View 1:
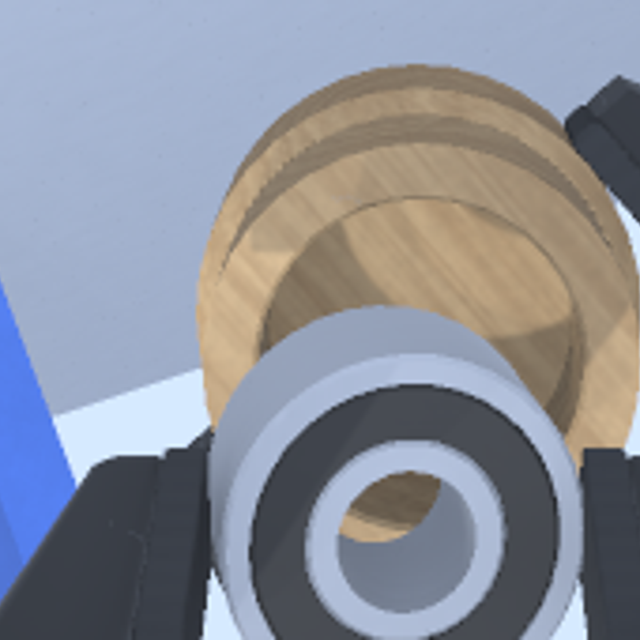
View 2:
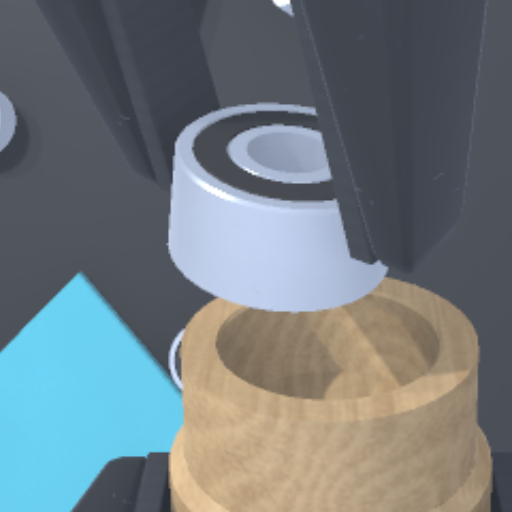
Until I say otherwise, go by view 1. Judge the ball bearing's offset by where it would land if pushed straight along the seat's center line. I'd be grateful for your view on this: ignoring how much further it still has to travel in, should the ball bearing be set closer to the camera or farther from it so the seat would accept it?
closer
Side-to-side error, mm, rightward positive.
-3 mm
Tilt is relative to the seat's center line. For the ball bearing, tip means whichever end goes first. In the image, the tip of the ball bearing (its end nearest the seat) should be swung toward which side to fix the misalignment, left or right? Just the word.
right
